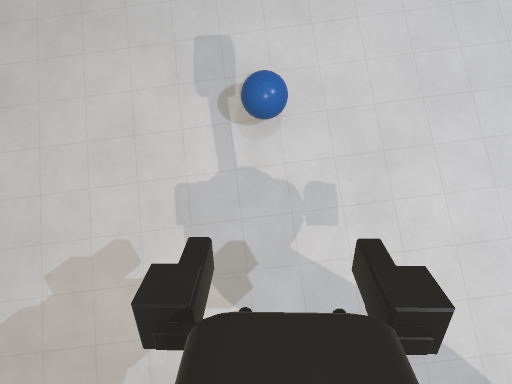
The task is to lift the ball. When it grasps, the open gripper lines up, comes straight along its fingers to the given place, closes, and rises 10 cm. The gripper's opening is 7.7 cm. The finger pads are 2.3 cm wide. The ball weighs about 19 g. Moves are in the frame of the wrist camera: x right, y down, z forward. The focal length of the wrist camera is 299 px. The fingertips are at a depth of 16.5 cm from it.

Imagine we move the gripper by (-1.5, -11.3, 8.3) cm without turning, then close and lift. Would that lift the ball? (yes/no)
yes

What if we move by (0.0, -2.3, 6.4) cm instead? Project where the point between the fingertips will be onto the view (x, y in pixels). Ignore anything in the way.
(275, 206)

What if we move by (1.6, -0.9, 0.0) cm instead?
(311, 238)
